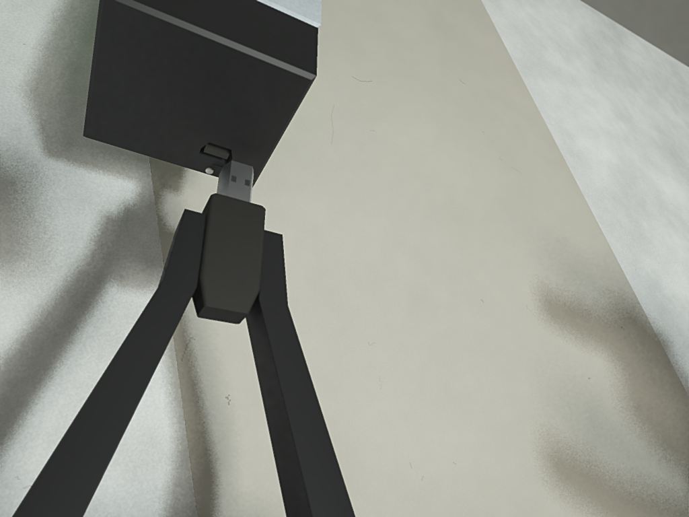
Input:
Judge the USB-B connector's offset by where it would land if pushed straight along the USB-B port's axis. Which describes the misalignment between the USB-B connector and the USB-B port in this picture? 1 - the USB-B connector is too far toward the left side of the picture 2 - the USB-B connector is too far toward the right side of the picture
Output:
2

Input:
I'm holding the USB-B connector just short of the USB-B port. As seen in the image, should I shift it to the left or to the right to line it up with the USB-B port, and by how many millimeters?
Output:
To the left, 6.1 mm

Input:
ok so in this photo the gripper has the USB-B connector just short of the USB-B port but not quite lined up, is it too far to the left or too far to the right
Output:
too far to the right

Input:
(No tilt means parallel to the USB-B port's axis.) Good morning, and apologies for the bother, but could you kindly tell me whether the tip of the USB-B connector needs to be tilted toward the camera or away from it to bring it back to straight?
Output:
Away
